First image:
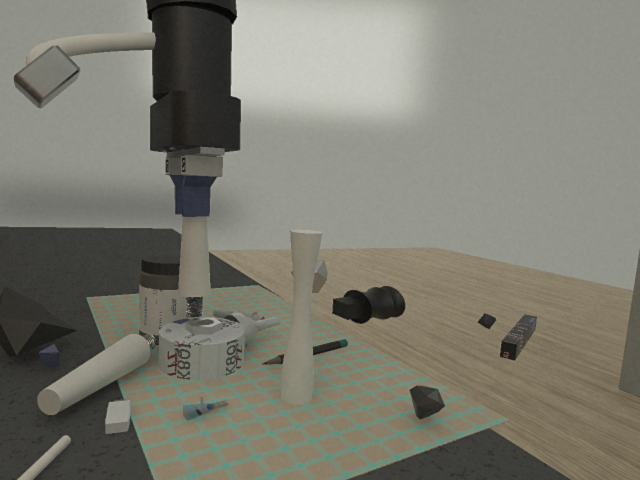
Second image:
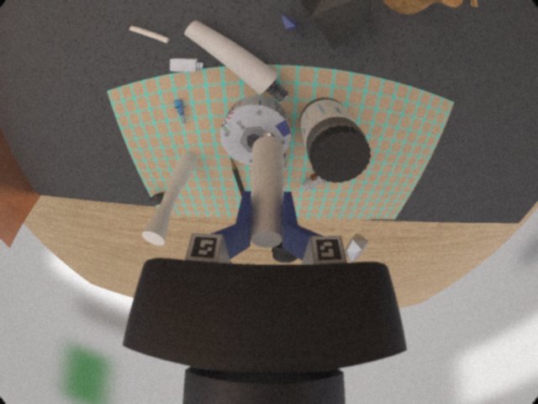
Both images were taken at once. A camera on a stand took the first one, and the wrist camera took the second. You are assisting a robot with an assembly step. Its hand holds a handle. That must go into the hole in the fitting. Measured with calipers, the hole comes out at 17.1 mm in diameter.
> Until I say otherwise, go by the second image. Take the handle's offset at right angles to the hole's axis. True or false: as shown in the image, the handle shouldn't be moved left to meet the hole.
False
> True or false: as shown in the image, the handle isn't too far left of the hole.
True
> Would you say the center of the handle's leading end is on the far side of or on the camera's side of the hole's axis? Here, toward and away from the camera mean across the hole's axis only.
Camera's side
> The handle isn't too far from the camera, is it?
No, it isn't.
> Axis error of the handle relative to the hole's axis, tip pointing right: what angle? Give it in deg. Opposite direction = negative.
-0.7
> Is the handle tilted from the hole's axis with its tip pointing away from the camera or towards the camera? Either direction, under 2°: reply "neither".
neither
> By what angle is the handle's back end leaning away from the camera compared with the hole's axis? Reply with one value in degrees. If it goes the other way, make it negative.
-1.3
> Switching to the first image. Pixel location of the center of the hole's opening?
(203, 322)
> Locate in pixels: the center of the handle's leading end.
(194, 316)
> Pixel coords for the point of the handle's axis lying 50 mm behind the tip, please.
(194, 264)
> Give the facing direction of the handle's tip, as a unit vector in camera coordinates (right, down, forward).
[-0.04, 0.99, 0.12]
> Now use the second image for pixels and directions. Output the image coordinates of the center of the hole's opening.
(254, 141)
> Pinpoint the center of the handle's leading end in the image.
(268, 138)
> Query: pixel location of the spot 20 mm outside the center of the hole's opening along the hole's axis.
(252, 151)
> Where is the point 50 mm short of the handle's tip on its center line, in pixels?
(267, 166)
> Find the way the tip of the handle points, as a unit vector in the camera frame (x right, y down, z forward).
[0.01, -0.72, 0.70]
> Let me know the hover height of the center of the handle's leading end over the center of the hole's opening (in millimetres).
1.5 mm
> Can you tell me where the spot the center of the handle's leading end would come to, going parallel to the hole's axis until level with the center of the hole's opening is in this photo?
(268, 137)
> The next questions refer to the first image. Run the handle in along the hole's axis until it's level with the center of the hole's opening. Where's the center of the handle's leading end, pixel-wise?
(194, 317)
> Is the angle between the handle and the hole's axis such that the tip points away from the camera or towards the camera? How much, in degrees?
Towards, 0.4°
